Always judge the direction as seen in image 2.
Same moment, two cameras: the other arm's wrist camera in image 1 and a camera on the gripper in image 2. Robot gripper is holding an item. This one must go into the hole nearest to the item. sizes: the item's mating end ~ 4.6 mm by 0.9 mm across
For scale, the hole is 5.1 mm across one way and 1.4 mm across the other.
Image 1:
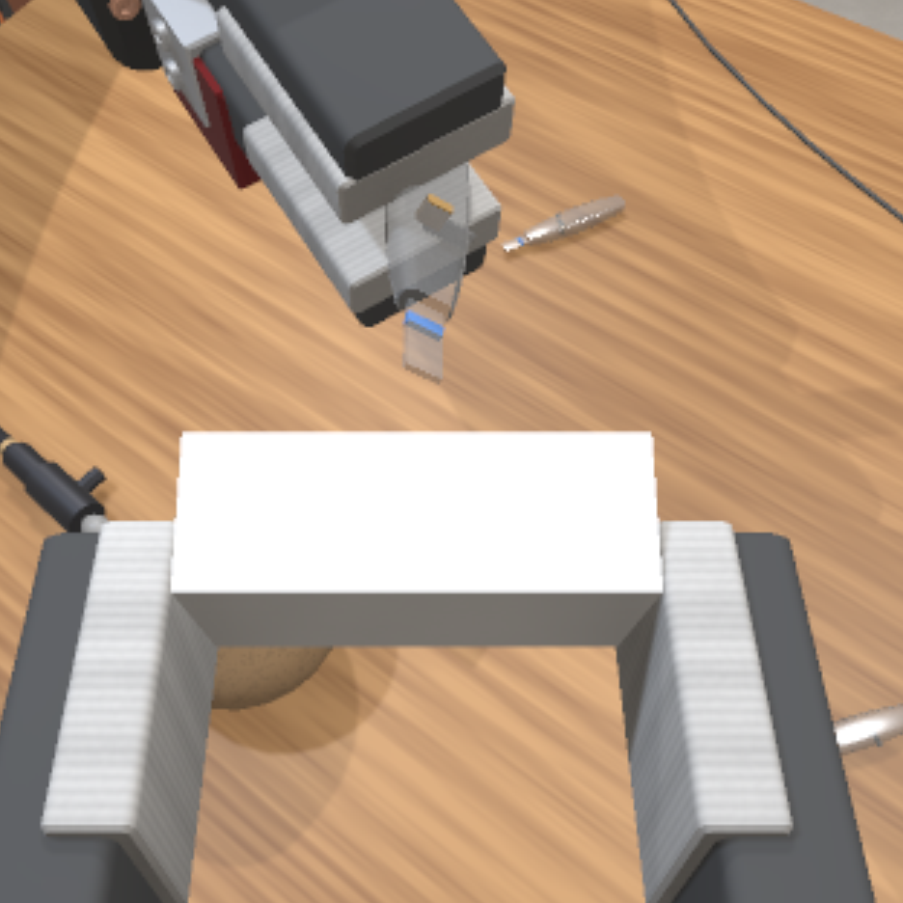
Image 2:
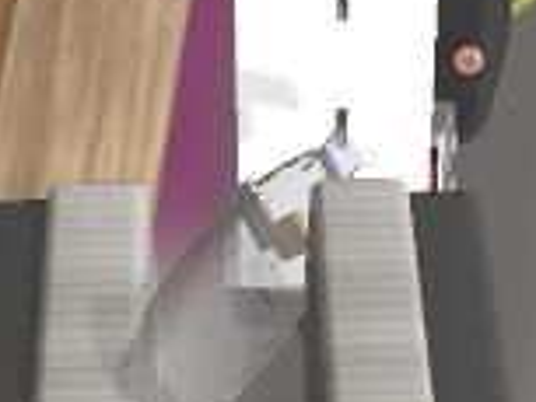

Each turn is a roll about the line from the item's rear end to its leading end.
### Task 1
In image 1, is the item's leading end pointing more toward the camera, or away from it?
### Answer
toward

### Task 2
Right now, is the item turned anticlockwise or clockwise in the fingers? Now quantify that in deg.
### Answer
anticlockwise, 30°

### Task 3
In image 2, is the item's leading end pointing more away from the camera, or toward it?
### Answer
away
